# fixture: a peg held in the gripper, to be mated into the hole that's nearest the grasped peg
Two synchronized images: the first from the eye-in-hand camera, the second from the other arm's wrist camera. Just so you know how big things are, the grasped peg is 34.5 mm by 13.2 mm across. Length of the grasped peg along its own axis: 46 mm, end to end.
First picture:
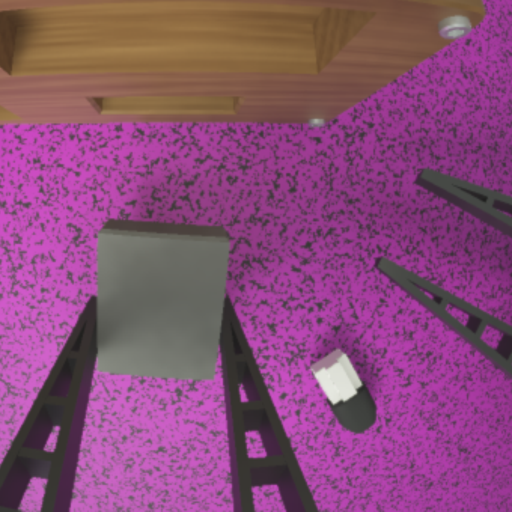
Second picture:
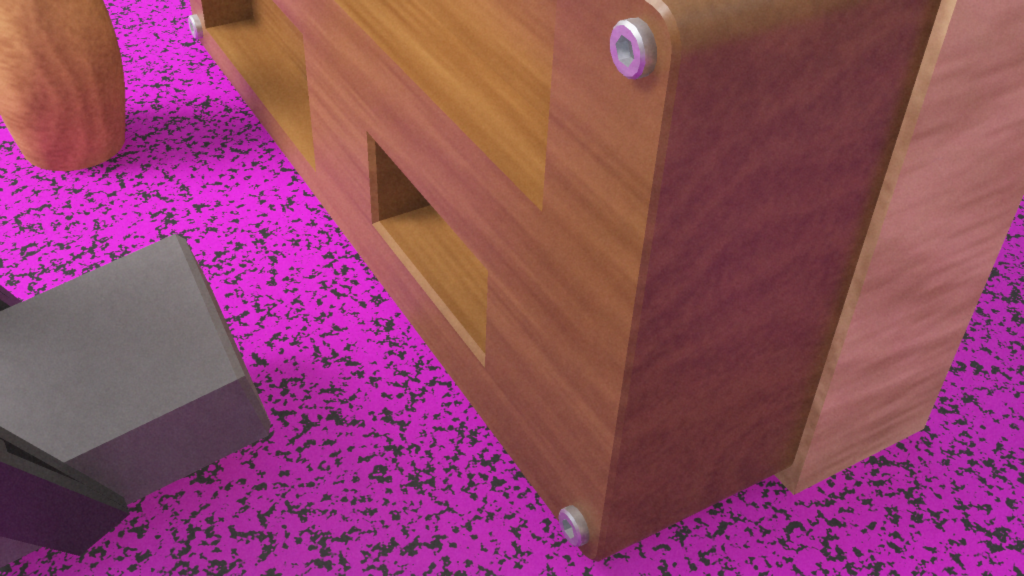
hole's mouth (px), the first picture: [166, 106]
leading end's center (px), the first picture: [164, 227]
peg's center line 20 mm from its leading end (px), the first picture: [160, 294]
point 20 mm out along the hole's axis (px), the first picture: [166, 179]
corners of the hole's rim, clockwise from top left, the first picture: [89, 98], [242, 97], [233, 113], [102, 114]
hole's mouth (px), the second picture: [423, 244]
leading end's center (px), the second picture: [226, 327]
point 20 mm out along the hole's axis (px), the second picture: [306, 283]
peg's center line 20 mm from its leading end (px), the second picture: [99, 386]
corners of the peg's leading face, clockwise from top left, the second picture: [185, 239], [211, 287], [270, 422], [244, 375]
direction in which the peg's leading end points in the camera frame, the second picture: [0.88, -0.43, 0.20]
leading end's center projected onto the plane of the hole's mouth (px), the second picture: [422, 261]
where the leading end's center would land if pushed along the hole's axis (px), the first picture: [165, 109]
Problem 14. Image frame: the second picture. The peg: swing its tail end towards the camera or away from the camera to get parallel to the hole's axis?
towards
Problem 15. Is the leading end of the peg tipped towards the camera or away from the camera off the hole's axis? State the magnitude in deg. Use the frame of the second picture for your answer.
11.7° towards
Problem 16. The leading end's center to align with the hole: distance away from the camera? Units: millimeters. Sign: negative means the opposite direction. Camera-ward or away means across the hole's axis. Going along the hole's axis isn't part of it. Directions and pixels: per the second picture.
-3.0
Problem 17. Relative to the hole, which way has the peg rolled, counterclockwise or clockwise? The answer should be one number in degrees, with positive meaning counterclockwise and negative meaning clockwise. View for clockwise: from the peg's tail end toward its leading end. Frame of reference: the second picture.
0.0
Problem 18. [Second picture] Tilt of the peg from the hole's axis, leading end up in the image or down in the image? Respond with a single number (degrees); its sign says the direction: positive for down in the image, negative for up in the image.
-6.9
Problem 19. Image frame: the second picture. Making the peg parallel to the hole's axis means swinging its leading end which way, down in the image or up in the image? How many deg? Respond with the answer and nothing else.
6.9° down
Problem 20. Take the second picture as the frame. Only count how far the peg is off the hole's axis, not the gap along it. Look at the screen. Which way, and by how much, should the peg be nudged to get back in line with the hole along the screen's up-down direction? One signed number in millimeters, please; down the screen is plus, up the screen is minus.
-2.6 mm
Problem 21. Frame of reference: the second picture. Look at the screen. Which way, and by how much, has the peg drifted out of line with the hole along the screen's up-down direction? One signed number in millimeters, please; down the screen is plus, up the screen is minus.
+2.6 mm
